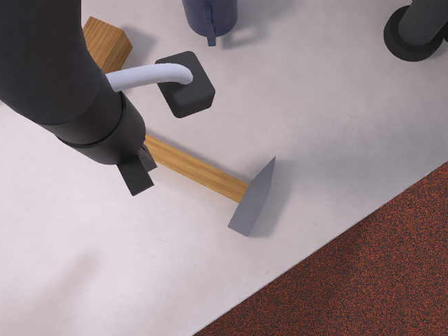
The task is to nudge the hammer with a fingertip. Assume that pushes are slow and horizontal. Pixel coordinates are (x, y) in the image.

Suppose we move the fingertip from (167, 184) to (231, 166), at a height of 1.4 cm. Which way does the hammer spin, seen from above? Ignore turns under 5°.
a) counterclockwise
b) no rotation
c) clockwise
c
